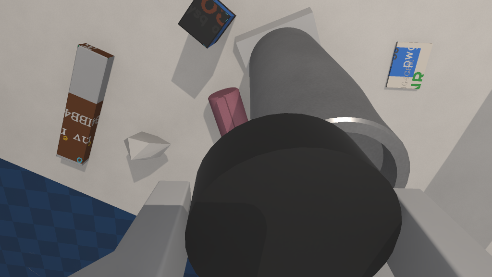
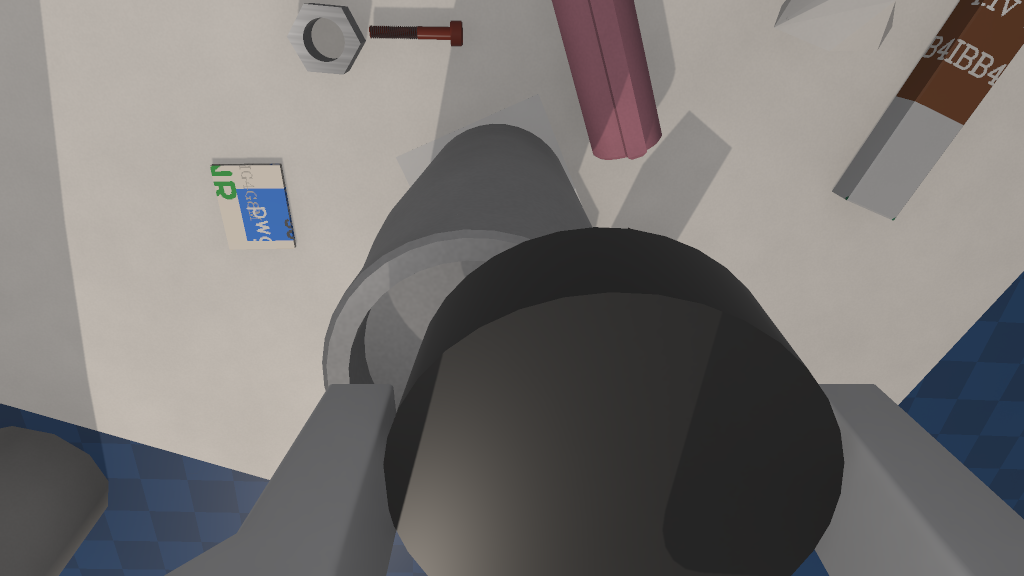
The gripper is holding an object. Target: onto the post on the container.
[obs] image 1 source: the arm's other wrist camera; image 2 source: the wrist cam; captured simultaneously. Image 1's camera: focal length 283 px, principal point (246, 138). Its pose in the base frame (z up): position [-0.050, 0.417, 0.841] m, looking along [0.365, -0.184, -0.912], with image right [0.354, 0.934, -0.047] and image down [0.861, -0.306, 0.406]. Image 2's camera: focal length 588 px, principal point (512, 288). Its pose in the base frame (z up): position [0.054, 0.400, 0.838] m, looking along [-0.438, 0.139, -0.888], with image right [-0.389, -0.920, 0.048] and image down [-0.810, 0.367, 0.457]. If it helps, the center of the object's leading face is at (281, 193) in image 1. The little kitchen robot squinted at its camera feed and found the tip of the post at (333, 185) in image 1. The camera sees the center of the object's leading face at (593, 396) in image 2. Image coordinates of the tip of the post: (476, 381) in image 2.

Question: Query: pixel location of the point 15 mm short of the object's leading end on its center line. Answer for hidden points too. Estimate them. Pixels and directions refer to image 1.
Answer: (290, 229)
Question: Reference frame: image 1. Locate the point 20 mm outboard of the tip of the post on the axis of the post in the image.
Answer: (354, 236)
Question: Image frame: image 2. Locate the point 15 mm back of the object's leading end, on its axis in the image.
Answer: (603, 469)
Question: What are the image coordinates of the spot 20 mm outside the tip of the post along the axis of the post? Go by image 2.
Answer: (467, 465)
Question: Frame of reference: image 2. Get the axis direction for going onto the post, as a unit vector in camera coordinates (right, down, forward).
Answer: [0.00, -0.35, 0.94]
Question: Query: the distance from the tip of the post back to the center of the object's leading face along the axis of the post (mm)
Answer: 4.4 mm
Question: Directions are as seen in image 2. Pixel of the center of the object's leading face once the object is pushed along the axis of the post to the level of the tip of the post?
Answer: (590, 381)
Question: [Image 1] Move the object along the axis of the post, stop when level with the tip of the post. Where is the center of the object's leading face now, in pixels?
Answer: (279, 183)
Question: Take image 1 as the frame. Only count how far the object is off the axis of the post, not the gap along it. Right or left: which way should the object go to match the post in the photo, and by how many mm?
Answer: Right, 16.2 mm
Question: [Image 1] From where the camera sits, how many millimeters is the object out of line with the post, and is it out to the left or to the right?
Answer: 16.2 mm, to the left
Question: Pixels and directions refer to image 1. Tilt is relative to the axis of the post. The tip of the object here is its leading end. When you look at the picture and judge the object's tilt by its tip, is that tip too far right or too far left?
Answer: The tip is too far left.
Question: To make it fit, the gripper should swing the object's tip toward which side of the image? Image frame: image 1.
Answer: Right
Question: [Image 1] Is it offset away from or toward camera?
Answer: Toward
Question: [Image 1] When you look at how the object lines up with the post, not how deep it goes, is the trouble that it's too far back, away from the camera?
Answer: No
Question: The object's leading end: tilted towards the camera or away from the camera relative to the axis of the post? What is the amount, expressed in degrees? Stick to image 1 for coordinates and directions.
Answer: Away, 3 degrees
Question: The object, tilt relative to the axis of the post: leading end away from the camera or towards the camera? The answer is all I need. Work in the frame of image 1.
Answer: Away
